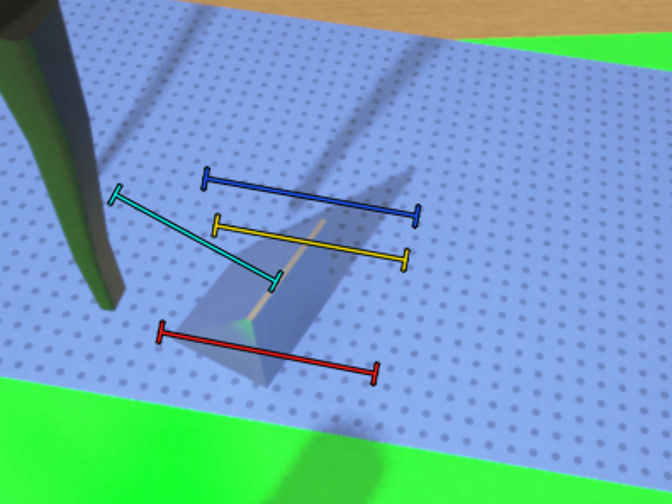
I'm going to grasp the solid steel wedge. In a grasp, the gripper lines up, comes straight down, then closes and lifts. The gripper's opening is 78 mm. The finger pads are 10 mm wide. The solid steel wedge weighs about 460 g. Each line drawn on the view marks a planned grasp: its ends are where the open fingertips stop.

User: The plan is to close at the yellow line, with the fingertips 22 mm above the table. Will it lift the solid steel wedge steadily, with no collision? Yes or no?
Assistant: No
